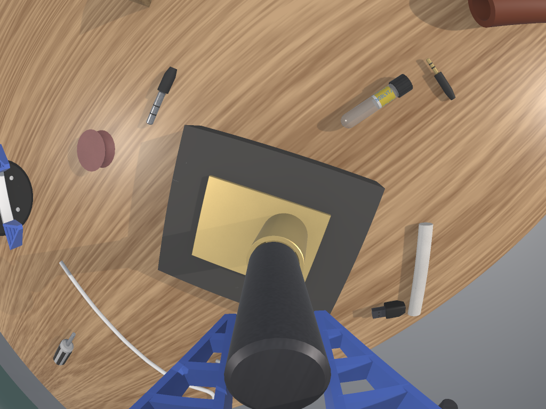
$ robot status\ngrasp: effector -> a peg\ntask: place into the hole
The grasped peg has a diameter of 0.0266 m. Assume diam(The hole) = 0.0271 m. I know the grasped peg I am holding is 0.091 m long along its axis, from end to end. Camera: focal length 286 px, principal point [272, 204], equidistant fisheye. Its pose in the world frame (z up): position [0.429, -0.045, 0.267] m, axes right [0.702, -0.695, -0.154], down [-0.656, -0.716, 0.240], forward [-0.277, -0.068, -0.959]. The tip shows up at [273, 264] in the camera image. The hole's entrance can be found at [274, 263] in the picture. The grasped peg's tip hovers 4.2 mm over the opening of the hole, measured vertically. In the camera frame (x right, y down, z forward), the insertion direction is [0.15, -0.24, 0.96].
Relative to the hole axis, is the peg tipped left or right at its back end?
right

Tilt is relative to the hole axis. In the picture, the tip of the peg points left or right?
left

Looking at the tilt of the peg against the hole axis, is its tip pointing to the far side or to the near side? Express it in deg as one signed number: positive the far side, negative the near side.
9

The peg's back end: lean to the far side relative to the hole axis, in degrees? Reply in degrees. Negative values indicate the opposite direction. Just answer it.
-9

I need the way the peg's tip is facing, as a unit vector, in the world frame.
[-0.20, 0.03, -0.98]

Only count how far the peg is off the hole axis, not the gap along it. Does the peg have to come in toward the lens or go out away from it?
out

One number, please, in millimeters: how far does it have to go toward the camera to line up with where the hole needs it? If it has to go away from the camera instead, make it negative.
-1 mm

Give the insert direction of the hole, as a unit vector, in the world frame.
[0.00, 0.00, -1.00]
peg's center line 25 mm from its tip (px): [274, 283]
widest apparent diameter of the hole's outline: 49 px
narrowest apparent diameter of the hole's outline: 43 px
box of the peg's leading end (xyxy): [252, 244, 294, 284]
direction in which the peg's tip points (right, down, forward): [-0.01, -0.12, 0.99]
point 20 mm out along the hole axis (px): [268, 281]
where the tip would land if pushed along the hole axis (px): [274, 261]
